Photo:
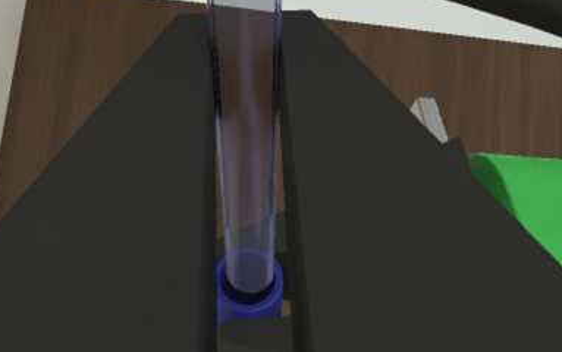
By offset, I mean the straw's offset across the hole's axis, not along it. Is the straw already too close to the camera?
Yes
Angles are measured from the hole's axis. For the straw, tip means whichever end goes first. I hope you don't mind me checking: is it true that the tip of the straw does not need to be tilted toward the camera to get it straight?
No
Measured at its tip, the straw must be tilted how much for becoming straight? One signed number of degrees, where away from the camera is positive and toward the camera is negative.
-2.5°
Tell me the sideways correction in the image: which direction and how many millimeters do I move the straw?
Left, 1 mm
